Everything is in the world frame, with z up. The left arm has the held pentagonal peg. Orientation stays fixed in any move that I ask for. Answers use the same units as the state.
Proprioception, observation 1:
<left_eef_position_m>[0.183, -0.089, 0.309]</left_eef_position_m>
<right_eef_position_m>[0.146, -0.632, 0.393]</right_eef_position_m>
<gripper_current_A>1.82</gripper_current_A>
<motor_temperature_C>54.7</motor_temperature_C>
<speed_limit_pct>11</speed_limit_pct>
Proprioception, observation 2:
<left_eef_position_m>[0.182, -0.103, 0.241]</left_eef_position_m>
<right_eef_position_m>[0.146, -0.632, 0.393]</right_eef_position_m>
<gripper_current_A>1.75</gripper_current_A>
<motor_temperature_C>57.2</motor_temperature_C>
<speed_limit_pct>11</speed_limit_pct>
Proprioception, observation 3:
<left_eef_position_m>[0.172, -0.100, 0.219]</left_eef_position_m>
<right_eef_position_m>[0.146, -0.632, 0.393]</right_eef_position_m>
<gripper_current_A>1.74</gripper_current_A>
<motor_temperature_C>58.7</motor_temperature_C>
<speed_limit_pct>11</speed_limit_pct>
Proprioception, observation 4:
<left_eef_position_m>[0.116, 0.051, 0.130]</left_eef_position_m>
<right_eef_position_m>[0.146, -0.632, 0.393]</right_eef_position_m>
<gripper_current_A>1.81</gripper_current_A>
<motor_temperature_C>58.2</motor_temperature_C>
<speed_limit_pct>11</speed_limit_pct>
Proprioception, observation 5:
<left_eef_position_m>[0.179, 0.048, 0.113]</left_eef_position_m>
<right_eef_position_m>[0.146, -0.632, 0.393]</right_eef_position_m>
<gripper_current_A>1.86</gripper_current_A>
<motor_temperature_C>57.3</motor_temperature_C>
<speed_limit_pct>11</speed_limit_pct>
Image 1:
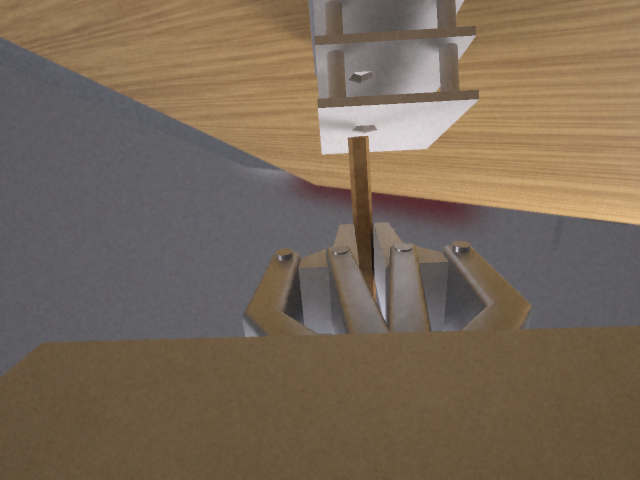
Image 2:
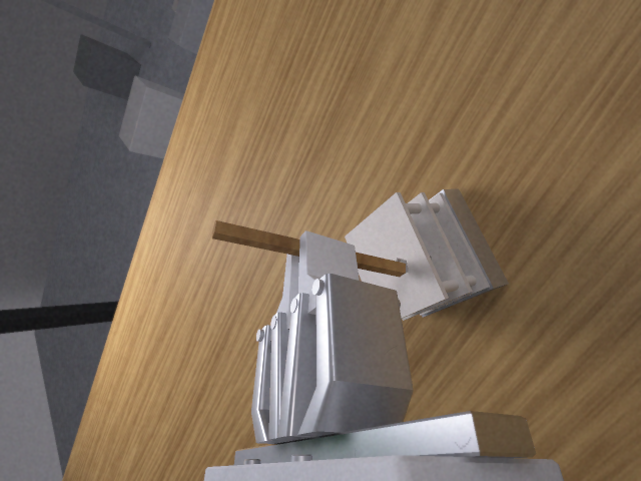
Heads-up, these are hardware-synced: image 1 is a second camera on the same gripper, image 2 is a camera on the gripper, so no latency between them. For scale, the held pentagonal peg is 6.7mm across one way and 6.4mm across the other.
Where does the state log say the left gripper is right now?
[0.179, 0.048, 0.113]
